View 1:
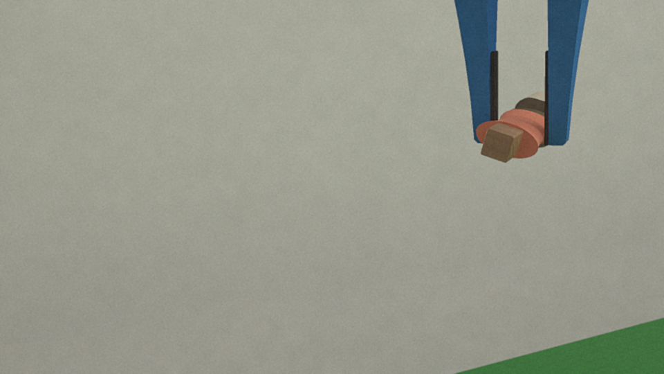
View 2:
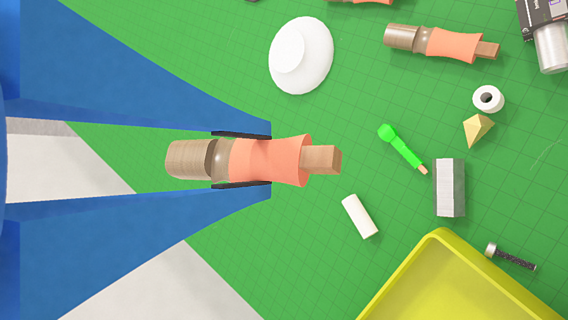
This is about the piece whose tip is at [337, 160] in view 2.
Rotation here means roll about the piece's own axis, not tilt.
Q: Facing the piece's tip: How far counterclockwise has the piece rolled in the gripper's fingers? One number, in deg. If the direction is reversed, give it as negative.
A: -17
